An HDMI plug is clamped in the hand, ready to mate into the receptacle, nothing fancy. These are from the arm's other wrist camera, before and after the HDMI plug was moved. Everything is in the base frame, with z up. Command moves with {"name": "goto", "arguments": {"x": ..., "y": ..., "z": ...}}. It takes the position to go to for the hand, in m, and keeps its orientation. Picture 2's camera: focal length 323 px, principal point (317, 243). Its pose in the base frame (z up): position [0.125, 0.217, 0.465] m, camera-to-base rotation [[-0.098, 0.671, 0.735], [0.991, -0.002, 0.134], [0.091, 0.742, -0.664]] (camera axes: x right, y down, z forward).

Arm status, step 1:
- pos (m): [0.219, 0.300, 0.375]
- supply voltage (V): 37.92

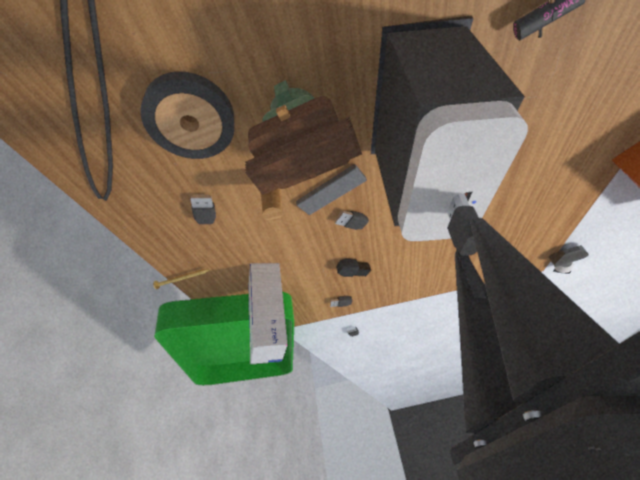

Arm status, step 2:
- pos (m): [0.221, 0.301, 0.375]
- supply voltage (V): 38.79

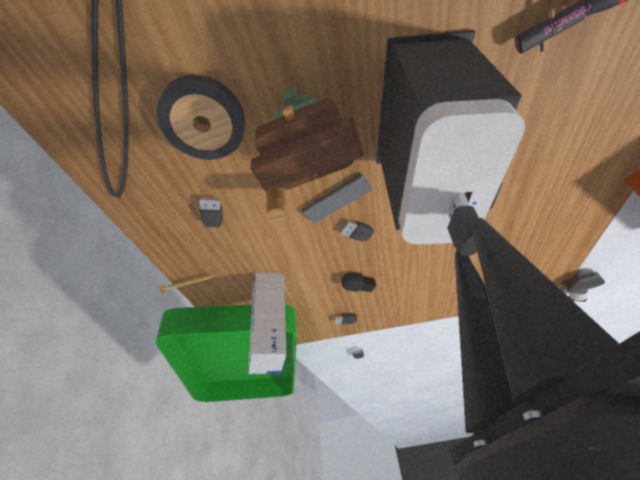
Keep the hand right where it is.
{"name": "goto", "arguments": {"x": 0.221, "y": 0.301, "z": 0.375}}
